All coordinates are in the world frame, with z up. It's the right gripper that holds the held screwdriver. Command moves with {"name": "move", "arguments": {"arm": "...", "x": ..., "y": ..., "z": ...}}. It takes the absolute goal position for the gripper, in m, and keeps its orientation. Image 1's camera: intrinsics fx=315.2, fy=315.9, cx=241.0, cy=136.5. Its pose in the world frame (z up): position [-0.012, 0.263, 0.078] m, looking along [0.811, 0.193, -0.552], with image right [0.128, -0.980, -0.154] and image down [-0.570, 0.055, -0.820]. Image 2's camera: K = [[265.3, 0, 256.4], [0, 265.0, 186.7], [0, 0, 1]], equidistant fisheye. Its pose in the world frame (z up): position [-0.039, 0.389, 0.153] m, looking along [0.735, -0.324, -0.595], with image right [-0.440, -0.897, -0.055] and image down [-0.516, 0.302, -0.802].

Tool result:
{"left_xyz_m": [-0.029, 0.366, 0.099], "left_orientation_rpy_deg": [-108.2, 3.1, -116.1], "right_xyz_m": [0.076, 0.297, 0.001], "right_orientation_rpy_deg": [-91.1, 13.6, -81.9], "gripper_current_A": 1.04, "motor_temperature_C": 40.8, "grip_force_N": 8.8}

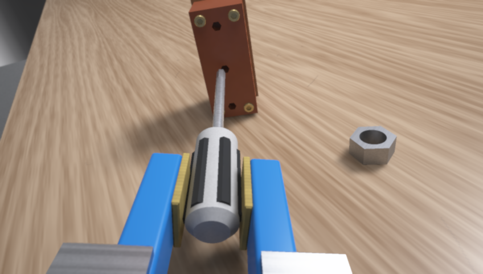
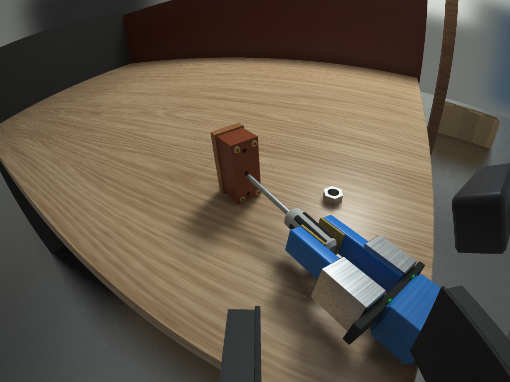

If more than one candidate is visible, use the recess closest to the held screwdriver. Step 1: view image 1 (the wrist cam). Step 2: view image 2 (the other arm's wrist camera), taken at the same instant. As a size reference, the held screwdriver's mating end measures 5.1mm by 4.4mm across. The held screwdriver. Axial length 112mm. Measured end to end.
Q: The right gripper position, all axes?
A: [0.076, 0.297, 0.001]

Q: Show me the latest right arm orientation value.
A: [-91.1, 13.6, -81.9]
